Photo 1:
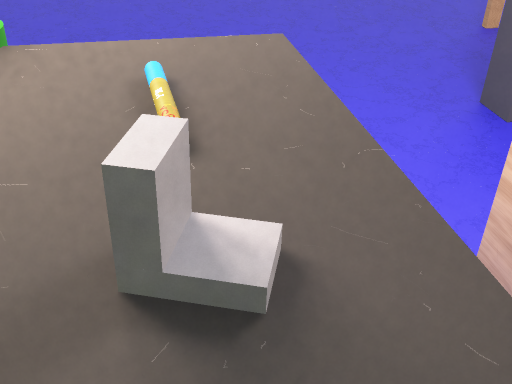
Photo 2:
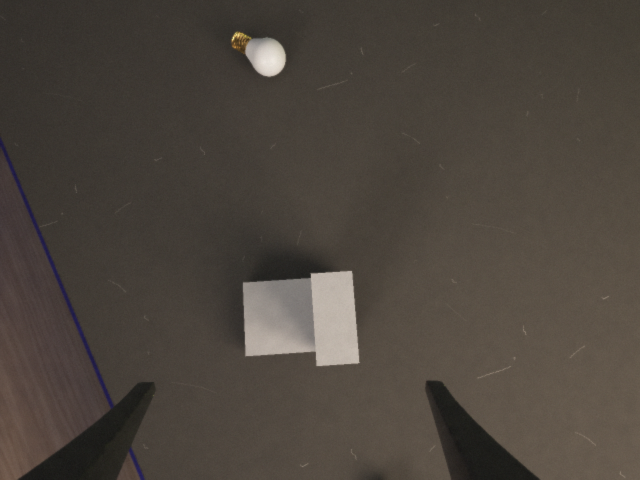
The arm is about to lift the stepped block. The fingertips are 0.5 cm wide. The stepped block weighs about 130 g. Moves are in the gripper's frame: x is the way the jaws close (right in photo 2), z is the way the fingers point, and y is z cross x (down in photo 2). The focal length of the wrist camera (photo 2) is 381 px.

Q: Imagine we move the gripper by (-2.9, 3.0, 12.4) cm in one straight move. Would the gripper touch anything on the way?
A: Yes

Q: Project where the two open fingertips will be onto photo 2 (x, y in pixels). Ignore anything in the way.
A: (192, 286) and (328, 285)

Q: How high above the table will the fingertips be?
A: 4.2 cm

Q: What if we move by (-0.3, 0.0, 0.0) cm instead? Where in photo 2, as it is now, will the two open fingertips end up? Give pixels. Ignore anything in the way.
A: (145, 386) and (415, 385)

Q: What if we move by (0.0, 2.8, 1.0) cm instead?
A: (177, 423) and (411, 422)
